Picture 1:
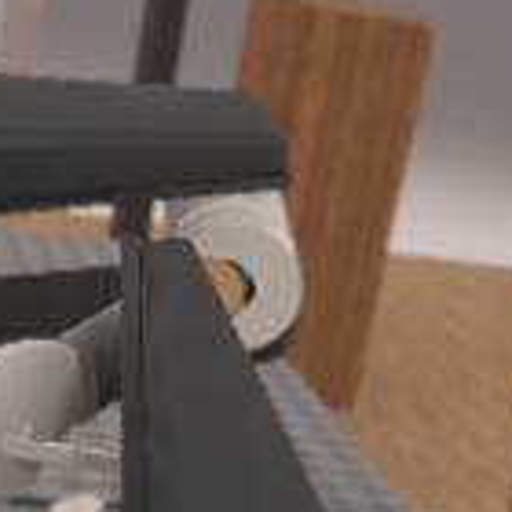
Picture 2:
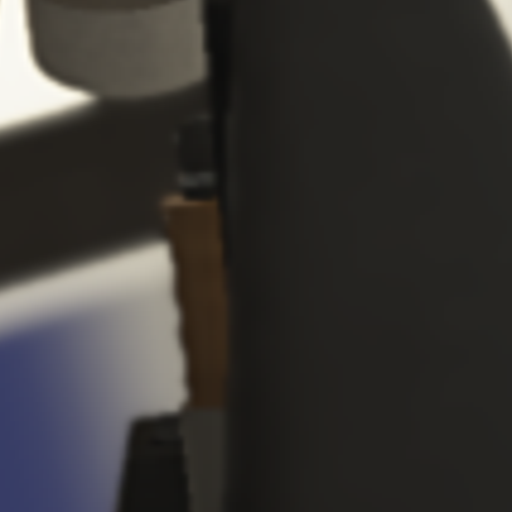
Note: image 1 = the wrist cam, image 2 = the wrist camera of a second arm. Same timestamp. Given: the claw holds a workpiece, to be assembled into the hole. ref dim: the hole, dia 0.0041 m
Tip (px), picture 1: (235, 276)
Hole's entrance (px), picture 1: (234, 289)
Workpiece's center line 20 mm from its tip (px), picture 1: (123, 347)
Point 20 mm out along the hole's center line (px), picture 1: (248, 380)
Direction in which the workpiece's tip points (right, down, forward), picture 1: [0.45, -0.34, 0.83]
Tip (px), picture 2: (201, 117)
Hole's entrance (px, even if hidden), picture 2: (133, 38)
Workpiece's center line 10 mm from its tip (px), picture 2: (222, 282)
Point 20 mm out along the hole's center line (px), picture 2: (160, 303)
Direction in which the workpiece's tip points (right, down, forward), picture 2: [-0.13, -0.99, 0.06]
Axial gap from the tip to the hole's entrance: 5.9 mm
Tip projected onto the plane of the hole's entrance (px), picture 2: (194, 36)
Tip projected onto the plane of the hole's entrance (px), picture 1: (231, 253)
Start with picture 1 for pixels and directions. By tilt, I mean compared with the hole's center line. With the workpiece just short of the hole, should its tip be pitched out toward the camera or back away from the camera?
Out toward the camera
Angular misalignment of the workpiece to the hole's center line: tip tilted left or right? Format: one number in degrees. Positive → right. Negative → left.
28
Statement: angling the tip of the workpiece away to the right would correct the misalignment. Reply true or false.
false
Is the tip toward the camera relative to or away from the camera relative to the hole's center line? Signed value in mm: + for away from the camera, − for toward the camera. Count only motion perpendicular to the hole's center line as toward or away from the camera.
-3.6
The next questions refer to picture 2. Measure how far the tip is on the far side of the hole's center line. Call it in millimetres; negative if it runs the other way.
-0.4
